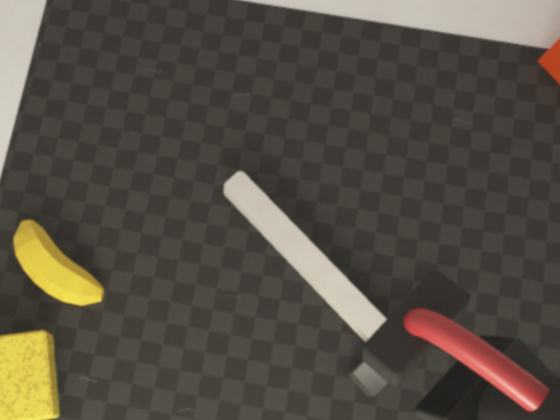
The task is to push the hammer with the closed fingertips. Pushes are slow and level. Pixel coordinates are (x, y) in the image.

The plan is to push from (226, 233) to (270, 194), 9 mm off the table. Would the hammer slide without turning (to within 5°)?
No.
